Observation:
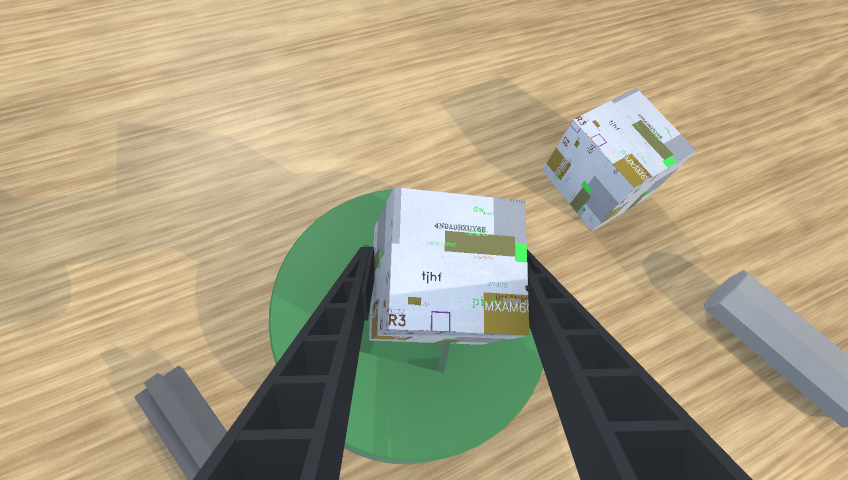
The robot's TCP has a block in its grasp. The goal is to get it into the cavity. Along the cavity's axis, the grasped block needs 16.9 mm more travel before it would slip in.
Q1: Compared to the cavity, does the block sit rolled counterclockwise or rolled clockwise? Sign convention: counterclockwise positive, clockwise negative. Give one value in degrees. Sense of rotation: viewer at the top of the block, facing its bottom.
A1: 13
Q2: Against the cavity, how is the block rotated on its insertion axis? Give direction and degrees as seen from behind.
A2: Anticlockwise 13°
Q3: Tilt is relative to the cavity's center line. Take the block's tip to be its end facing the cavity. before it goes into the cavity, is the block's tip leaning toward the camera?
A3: no
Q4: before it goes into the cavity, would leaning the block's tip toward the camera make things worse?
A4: no
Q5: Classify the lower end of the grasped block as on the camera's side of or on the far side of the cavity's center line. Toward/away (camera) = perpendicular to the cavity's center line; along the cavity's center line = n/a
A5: far side
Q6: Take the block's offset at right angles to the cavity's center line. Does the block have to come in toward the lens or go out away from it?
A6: in
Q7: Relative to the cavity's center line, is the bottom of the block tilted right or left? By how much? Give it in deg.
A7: left, 9°
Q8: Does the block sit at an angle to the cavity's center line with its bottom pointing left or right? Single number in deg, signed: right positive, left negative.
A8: -9
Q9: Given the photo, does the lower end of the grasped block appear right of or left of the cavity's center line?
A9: right
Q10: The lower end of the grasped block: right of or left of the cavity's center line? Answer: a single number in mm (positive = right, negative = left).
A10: 8
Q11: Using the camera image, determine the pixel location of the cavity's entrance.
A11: [402, 305]
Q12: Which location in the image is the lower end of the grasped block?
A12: [427, 285]
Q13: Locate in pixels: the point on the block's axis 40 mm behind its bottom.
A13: [454, 265]
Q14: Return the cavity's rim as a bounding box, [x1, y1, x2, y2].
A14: [332, 244, 464, 373]
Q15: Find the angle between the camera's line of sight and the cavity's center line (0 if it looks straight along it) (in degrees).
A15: 19°
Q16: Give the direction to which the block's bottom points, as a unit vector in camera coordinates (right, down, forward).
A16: [-0.23, 0.26, 0.94]
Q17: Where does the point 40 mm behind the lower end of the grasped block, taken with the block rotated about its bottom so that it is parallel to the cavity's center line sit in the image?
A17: [442, 246]
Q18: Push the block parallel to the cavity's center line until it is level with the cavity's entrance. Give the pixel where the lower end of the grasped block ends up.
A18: [422, 298]
